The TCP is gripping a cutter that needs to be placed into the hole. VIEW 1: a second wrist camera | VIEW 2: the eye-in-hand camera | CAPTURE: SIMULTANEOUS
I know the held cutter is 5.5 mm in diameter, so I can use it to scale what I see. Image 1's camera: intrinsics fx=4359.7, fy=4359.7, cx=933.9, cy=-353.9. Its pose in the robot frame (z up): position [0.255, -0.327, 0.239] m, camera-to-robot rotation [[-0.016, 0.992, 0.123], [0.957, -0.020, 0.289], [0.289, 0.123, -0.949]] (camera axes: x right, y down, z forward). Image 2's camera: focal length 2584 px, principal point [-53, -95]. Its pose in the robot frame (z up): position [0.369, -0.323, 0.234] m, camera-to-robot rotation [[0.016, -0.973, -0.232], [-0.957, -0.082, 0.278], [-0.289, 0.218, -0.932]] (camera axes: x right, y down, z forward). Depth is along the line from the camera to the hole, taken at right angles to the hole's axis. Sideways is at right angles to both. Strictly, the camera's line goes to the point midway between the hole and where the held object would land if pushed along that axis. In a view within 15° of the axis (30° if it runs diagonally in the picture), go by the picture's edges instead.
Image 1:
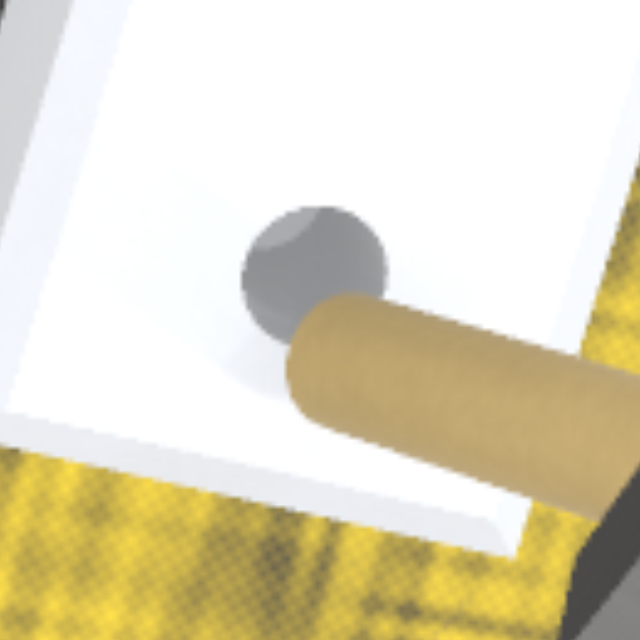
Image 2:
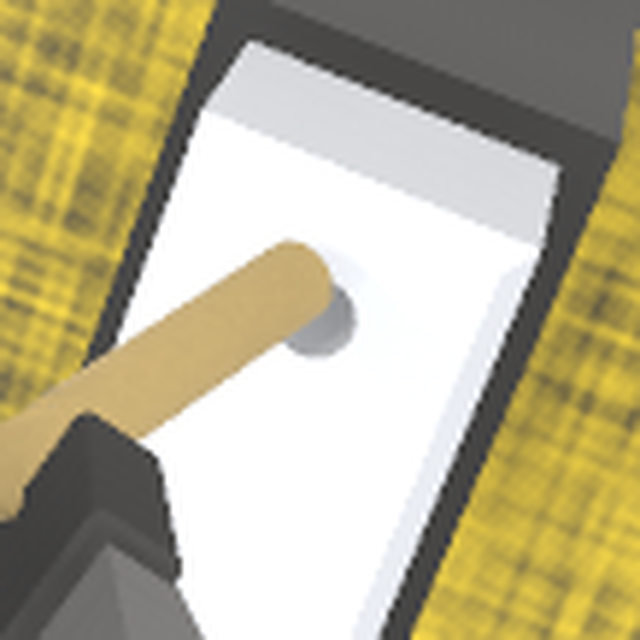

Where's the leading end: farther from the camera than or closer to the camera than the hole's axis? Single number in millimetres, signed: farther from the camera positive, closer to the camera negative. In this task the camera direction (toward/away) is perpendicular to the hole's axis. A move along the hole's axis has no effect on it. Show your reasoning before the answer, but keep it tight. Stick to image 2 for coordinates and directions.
Image 2: leading end at [301, 276], hole at [313, 317]
Image 1: leading end at [339, 358], hole at [315, 277]
Let g be the gap along the axis, d the offset away from image 2's camera, and s the offset to the right in image 2
s ≈ -1.8 mm
In image 2 it looks -2.1 mm out along the axis: 0.4 g + 0.92 d + 0.01 s = -2.1
In image 1 it looks 3.3 mm out along the axis: 0.3 g - 0.63 d - 0.71 s = 3.3
Solving: g = 1.0 mm, d = -2.7 mm
=> -2.7

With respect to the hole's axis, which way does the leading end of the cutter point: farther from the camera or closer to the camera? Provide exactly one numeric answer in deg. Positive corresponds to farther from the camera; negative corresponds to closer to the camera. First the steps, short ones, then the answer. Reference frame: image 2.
Leading end at [301, 276]
30 mm back along its center line: [36, 456]
If it were straight, that would be at [215, 465]
The difference has a component of 88.6 px farther from the camera
At about 15.72 px/mm, that's 88.6 / 15.72 = 5.6 mm
Its back end leans asin(5.6 / 30) = 11° that way, so its leading end points closer to the camera
=> -11

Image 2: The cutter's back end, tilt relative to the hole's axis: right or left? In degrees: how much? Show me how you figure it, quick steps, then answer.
Leading end at [301, 276]
30 mm back along its center line: [36, 456]
If it were straight, that would be at [215, 465]
The difference has a component of 170.5 px left
At about 17.61 px/mm, that's 170.5 / 17.61 = 9.7 mm
Its back end leans asin(9.7 / 30) = 19° that way, so its leading end points right
=> left, 19 degrees
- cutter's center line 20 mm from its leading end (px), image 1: [620, 448]
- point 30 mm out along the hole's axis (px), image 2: [230, 511]
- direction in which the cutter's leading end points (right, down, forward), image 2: [0.62, -0.24, 0.75]
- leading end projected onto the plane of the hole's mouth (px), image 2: [303, 271]
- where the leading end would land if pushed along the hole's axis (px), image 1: [335, 352]

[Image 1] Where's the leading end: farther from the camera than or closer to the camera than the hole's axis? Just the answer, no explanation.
farther

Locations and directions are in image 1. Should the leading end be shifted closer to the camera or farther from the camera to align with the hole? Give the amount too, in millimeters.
closer, 3.1 mm
